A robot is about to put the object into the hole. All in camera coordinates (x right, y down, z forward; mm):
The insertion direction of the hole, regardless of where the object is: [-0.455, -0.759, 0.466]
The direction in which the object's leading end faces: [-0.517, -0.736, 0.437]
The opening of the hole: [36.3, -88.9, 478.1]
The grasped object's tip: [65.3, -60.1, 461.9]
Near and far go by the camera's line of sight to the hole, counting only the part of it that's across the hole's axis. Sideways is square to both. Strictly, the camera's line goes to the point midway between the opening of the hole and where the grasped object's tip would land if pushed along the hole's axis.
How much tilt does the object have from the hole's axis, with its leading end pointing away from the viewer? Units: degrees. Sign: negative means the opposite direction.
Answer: -2.5
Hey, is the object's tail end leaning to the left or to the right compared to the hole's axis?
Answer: right
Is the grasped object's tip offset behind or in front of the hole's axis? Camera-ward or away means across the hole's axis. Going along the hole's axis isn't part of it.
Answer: behind
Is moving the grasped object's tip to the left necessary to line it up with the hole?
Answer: yes
